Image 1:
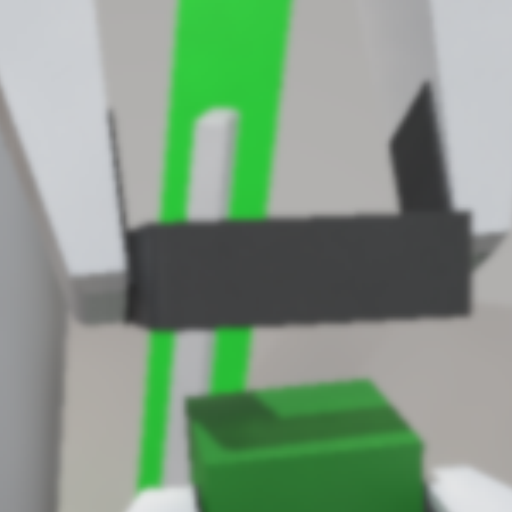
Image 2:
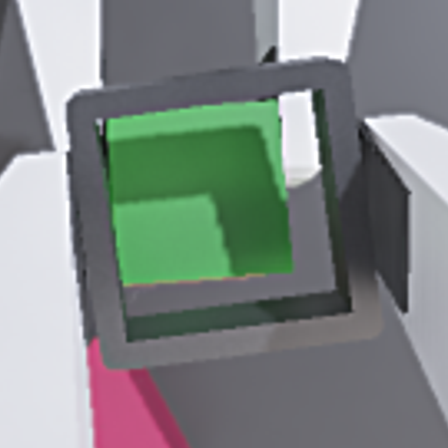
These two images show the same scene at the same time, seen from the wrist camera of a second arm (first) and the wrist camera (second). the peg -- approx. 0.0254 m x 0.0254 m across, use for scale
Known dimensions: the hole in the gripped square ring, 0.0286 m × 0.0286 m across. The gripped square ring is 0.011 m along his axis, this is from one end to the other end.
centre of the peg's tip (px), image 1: (294, 417)
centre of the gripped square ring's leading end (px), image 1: (279, 319)
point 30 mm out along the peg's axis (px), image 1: (284, 171)
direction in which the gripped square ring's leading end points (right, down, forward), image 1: [0.04, 0.98, 0.18]
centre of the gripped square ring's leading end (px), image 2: (216, 201)
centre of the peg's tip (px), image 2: (199, 191)
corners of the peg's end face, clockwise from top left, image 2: (106, 112), (277, 100), (294, 272), (119, 284)
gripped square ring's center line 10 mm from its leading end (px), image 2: (222, 215)
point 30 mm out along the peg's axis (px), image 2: (222, 180)
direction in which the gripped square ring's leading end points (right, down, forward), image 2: [0.04, -0.08, 1.00]
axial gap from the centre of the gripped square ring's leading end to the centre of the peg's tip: 12 mm
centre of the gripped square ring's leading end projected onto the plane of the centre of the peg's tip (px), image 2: (207, 204)
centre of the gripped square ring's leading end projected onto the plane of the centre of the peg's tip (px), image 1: (282, 413)
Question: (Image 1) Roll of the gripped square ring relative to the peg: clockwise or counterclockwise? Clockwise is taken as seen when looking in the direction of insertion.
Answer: counterclockwise
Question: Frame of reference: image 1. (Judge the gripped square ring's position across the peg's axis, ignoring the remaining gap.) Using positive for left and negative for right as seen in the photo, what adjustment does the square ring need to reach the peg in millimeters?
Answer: -1 mm
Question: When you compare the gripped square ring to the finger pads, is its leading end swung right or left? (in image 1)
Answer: left
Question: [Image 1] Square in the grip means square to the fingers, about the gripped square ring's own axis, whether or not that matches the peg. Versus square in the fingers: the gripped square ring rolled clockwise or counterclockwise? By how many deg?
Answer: 2 degrees counterclockwise
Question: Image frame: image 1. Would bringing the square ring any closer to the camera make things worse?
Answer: No
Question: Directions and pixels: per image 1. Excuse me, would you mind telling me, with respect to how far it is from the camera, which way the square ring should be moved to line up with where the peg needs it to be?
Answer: Nearer the camera
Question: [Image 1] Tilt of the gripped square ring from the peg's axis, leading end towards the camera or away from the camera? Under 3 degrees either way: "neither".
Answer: towards
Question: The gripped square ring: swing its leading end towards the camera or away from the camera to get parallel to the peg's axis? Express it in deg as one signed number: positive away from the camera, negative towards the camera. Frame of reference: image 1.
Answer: 12
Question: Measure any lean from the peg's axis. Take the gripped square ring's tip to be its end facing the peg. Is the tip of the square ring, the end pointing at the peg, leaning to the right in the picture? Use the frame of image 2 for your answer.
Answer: Yes
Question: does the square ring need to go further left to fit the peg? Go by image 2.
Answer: yes
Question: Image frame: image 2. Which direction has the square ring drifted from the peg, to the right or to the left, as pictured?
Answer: It has drifted to the right.
